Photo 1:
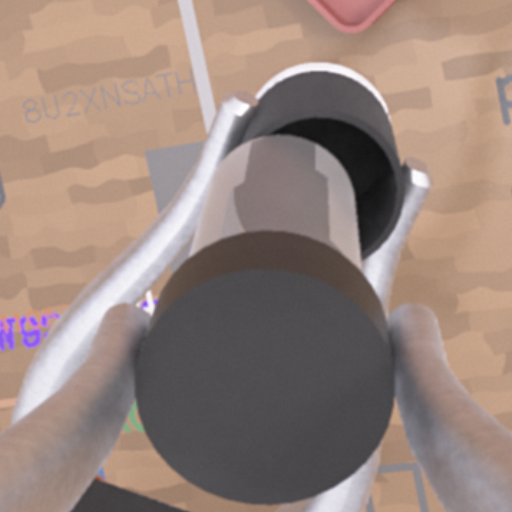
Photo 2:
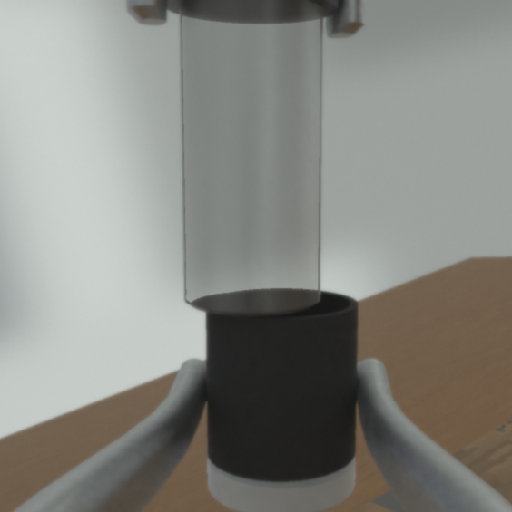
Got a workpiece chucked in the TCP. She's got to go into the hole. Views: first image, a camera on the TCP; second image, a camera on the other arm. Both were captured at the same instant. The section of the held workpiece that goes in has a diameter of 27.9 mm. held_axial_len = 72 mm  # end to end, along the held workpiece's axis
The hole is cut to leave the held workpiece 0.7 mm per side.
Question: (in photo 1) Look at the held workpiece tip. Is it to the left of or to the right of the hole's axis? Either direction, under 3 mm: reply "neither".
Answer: left
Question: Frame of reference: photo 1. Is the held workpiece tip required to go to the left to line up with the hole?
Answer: no
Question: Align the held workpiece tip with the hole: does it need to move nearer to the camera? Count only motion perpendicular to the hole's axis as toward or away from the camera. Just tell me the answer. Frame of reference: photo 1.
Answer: yes
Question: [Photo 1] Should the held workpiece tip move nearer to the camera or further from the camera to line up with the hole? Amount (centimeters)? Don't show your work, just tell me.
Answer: nearer, 0.25 cm
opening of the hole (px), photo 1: (319, 192)
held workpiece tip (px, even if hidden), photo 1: (280, 205)
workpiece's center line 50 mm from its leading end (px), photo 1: (271, 317)
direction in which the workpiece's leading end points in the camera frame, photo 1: [0.00, -0.26, 0.96]
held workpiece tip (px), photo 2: (252, 302)
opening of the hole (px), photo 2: (282, 302)
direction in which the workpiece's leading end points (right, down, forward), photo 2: [-0.01, 0.99, 0.15]
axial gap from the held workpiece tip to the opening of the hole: 0.08 cm
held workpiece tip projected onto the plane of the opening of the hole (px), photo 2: (252, 306)
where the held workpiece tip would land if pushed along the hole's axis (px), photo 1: (280, 203)
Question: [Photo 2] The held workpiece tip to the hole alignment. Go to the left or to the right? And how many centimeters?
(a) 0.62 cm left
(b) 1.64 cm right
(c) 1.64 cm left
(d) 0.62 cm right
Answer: d
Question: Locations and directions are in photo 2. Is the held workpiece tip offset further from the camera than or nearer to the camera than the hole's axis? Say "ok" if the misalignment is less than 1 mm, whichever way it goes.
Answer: nearer
